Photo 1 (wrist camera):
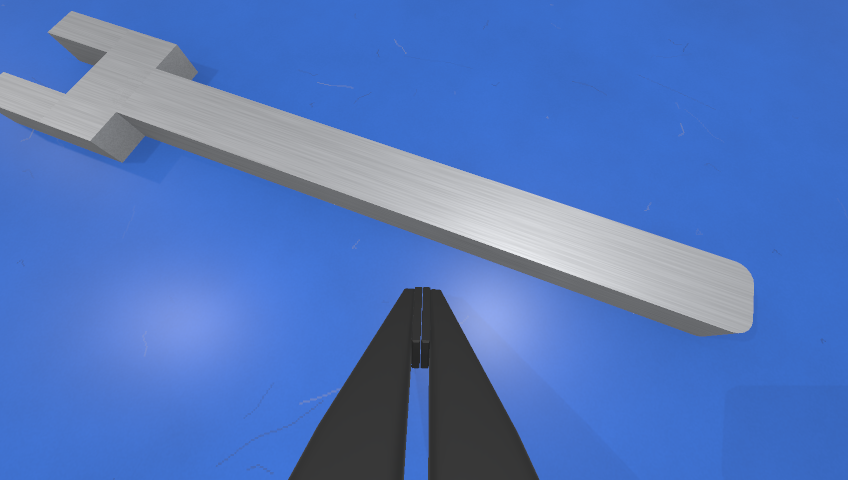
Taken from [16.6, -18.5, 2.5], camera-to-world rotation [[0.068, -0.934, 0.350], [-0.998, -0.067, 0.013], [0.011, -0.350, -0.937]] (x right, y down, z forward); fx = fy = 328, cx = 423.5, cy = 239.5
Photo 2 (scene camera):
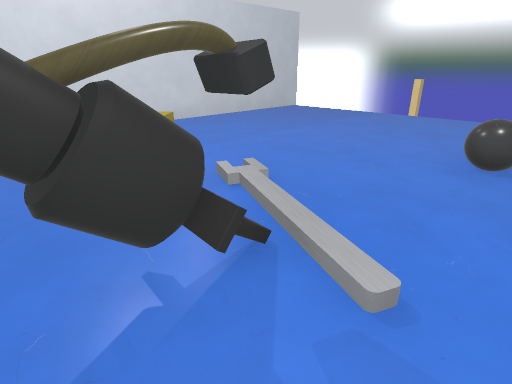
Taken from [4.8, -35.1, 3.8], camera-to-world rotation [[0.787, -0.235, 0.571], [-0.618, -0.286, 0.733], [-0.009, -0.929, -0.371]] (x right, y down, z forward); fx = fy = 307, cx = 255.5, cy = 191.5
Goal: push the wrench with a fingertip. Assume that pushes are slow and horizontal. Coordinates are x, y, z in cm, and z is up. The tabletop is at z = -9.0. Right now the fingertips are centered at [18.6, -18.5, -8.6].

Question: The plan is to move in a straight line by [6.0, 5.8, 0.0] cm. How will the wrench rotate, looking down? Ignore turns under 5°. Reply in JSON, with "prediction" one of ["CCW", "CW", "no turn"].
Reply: {"prediction": "no turn"}

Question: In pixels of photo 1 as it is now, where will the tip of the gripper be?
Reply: [289, 142]

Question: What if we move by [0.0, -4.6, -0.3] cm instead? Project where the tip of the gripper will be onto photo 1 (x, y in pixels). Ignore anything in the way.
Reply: [556, 310]

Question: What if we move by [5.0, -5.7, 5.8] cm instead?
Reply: [694, 45]
